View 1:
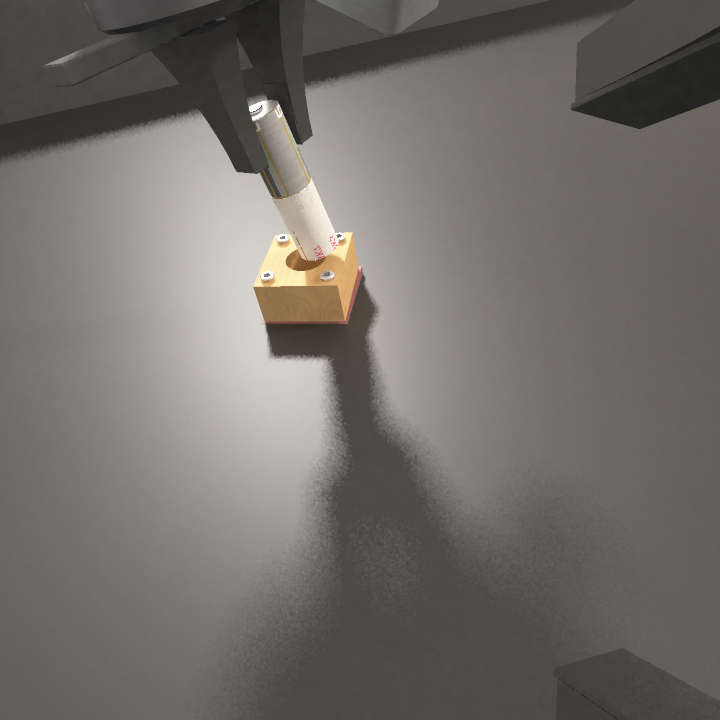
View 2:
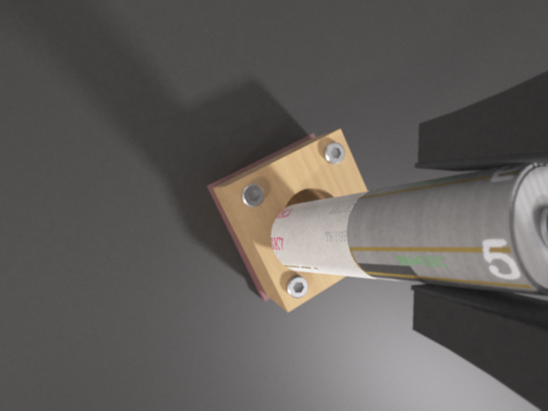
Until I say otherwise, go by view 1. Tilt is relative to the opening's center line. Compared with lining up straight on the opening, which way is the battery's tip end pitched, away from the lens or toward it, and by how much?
Toward the lens, 2°
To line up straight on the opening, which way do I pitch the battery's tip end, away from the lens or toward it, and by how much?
Away from the lens, 2°
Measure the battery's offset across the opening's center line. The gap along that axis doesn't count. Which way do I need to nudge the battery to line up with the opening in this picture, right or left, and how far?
Left, 7.3 mm
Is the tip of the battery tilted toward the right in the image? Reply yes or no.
yes
